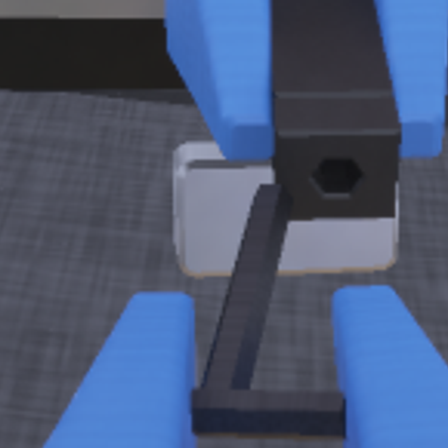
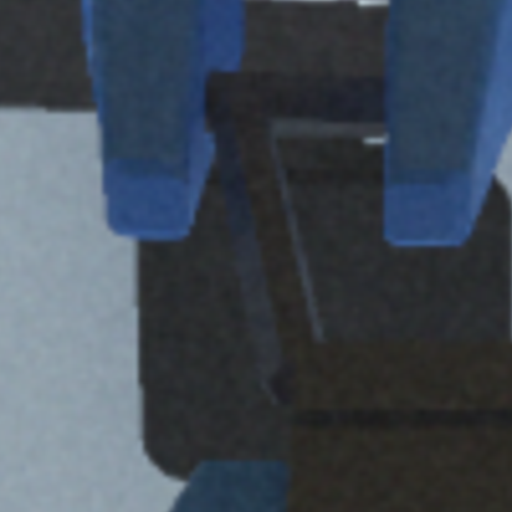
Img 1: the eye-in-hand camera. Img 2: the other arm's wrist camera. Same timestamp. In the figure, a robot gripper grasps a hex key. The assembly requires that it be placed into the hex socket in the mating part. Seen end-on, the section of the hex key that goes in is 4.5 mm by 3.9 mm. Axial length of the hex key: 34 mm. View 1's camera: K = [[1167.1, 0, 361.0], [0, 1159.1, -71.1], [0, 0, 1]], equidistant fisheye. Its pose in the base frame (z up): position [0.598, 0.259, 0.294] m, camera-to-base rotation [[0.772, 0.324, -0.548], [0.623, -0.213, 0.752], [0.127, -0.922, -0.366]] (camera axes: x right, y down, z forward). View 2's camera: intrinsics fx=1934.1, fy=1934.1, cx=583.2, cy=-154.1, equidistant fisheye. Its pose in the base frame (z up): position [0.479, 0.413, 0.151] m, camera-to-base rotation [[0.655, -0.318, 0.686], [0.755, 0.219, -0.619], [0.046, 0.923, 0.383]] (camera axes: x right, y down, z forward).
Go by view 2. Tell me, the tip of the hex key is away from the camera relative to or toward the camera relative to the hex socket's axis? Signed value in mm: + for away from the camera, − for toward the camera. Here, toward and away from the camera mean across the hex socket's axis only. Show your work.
Tip at x=298, y=383, hex socket at x=413, y=414
Gap along the axis ≈ 0.5 mm
Pushed straight in, it lands at x=297, y=389
Its miss has a component of 21.1 px toward the camera
Scale that way ≈ 12.37 px/mm
Offset = 21.1 / 12.37 = 1.7 mm
Final answer: -1.7
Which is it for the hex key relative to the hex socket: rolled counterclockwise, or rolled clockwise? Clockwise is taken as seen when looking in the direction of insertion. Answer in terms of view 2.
counterclockwise
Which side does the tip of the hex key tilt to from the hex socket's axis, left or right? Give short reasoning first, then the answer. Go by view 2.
Tip at x=298, y=383
30 mm back along its center line: x=239, y=114
If it were straight, that would be at x=317, y=105
The difference has a component of 77.7 px left
At about 13.89 px/mm, that's 77.7 / 13.89 = 5.6 mm
Its tail end leans asin(5.6 / 30) = 11° that way, so its tip points right
Final answer: right
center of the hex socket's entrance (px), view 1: x=337, y=178
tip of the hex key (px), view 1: x=274, y=196
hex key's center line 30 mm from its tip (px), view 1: x=221, y=400
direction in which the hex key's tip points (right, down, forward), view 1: [0.09, -0.41, 0.91]
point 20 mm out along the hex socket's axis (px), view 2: x=412, y=215
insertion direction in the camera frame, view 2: [0.08, 0.44, -0.90]
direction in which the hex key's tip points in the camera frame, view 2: [0.26, 0.41, -0.87]
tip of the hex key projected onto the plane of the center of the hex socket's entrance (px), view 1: x=273, y=193
